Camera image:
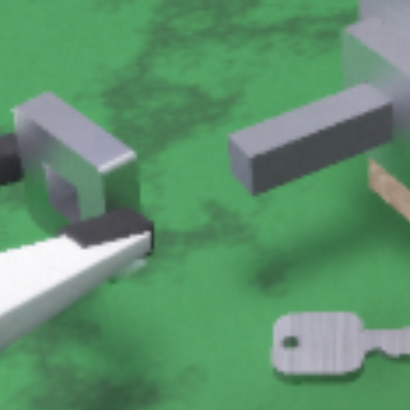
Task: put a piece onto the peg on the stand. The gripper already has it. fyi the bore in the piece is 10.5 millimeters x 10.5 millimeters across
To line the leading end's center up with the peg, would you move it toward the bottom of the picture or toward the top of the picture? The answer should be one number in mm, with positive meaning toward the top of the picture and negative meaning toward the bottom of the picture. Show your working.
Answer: Leading end at (97, 178), peg at (240, 166)
Gap along the axis ≈ 29.2 mm
Pushed straight on, it lands at (228, 128)
Its miss has a component of 38.8 px toward the top of the picture
Scale that way ≈ 5.0 px/mm
Offset = 38.8 / 5.0 = 7.8 mm
=> -7.8
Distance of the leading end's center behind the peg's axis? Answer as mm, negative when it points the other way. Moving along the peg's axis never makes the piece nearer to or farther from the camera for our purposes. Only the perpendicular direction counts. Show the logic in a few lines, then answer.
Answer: Leading end at (97, 178), peg at (240, 166)
Gap along the axis ≈ 29.2 mm
Pushed straight on, it lands at (228, 128)
Its miss has a component of 2.6 px toward the viewer
Scale that way ≈ 1.81 px/mm
Offset = 2.6 / 1.81 = 1.4 mm
=> -1.4
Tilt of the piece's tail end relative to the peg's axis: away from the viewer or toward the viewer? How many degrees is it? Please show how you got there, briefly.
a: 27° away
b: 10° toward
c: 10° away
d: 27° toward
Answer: If it were straight, the piece would be seen about 74° from end-on
It's seen about 64° from end-on
Its tail end leans 74 - 64 = 10° toward the viewer, so its leading end points away from the viewer
=> b
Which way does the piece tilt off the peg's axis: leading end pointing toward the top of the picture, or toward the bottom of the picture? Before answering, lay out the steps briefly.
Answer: Leading end at (97, 178)
10 mm back along its center line: (55, 200)
If it were straight, that would be at (50, 196)
The difference has a component of 5.4 px toward the bottom of the picture
At about 5.29 px/mm, that's 5.4 / 5.29 = 1.0 mm
Its tail end leans asin(1.0 / 10) = 6° that way, so its leading end points toward the top of the picture
=> Up
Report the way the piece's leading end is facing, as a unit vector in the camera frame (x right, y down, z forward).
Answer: [0.74, -0.46, 0.48]
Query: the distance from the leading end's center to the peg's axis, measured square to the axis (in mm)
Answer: 7.9 mm
